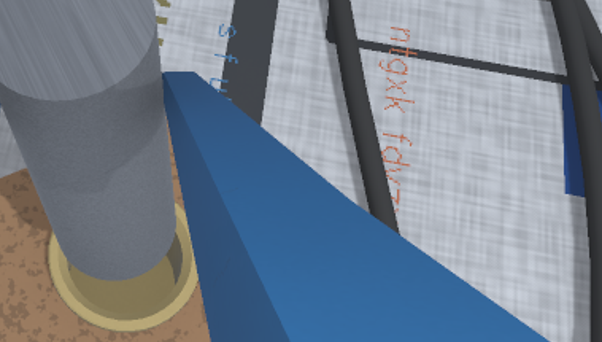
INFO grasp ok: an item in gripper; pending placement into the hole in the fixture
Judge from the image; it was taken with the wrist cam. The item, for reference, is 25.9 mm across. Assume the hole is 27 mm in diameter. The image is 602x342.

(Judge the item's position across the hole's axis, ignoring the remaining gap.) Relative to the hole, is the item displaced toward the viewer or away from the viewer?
Away from the viewer
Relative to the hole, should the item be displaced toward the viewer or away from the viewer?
Toward the viewer
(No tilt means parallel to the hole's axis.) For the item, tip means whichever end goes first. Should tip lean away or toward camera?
away
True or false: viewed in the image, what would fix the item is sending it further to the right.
True
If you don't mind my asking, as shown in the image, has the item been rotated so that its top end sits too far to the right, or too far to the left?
Its top end sits 7° too far to the left.
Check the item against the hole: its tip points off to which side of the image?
Right
